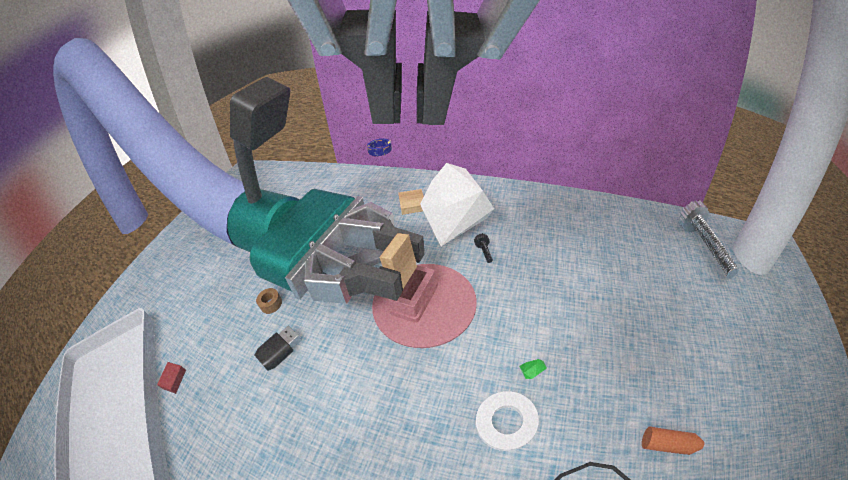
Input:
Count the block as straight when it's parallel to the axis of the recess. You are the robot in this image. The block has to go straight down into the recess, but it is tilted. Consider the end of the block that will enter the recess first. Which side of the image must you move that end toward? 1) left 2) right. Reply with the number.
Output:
1
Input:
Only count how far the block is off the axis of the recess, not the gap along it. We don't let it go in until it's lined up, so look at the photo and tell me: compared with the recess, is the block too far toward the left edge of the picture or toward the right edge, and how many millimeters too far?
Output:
Toward the left edge, 5 mm
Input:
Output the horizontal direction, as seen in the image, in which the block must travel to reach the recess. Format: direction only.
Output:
right
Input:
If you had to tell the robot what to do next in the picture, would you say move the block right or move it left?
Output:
I'd say move it right.
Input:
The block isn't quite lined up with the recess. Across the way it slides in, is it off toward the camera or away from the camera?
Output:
toward
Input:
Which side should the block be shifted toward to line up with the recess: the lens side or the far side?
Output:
the far side
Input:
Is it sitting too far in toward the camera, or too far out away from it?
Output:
Too far in toward the camera
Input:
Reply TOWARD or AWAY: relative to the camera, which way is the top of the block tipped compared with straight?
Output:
AWAY
